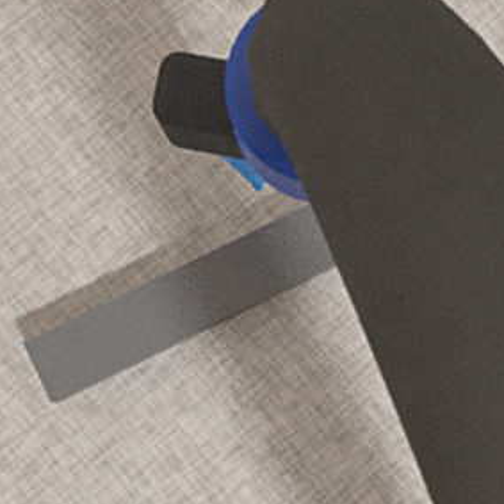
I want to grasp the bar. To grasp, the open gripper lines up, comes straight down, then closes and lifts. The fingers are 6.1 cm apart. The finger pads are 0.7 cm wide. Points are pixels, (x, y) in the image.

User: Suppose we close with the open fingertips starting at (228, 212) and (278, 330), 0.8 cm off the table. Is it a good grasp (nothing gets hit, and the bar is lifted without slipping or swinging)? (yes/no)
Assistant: yes
